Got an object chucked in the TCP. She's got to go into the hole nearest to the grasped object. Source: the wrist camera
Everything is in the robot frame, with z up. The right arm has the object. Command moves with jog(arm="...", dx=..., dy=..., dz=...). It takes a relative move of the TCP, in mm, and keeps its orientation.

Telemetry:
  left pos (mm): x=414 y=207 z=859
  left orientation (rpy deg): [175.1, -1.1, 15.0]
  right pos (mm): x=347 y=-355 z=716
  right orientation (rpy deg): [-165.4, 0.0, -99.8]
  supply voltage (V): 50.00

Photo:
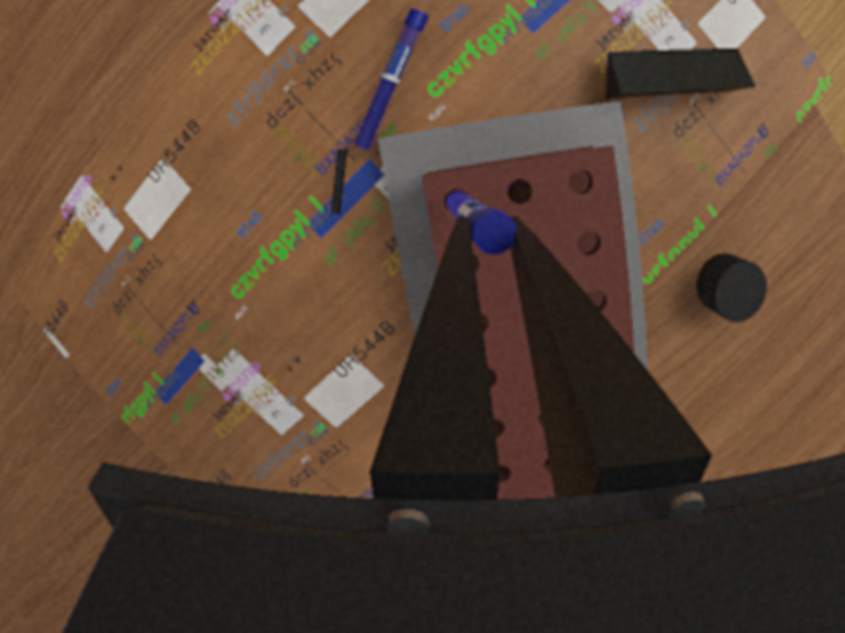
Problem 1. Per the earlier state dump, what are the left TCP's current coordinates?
x=414 y=207 z=859
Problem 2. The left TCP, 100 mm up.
jog(arm="left", dx=0, dy=0, dz=100)
